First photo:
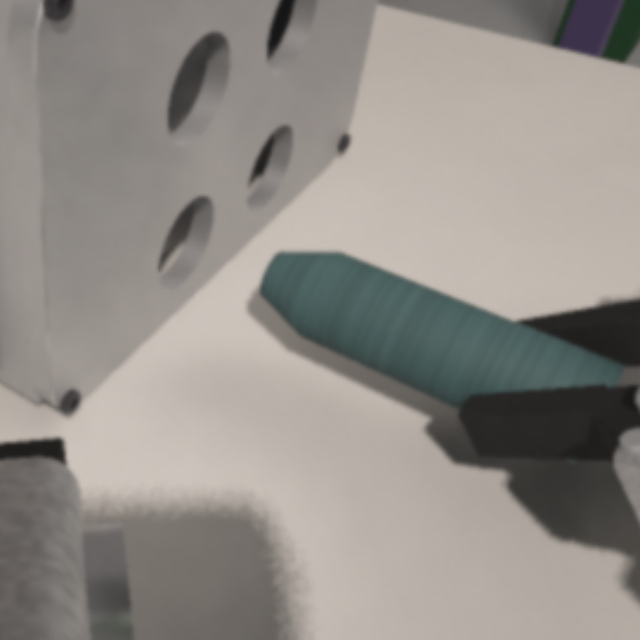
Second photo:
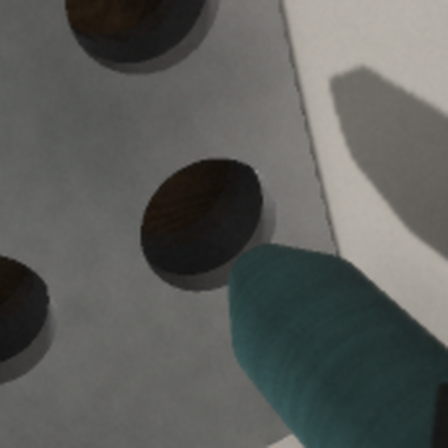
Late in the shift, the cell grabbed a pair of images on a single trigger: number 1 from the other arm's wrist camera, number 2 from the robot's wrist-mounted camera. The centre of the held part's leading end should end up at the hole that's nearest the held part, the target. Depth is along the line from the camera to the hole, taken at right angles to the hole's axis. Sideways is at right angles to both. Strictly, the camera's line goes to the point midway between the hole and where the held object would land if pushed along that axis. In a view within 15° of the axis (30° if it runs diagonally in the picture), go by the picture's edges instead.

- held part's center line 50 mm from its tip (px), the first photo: (488, 367)
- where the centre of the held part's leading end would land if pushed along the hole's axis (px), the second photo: (207, 214)
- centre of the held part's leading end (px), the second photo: (263, 278)
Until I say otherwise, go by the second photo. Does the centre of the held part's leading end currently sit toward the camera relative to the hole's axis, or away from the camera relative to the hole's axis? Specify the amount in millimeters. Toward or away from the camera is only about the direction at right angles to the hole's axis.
toward, 2.2 mm
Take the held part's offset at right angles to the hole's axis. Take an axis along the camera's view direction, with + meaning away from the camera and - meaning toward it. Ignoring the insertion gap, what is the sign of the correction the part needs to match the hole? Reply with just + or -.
+
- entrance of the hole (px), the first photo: (186, 243)
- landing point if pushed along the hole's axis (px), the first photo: (192, 239)
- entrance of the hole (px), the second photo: (210, 226)
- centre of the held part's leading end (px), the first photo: (272, 273)
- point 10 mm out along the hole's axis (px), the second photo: (233, 254)
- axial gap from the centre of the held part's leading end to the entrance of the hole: 22.0 mm
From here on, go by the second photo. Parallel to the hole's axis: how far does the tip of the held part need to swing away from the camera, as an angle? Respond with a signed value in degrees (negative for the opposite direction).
0
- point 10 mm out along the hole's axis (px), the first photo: (222, 258)
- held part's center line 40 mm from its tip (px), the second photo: (415, 438)
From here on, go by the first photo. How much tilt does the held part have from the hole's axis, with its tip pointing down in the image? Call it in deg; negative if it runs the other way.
0
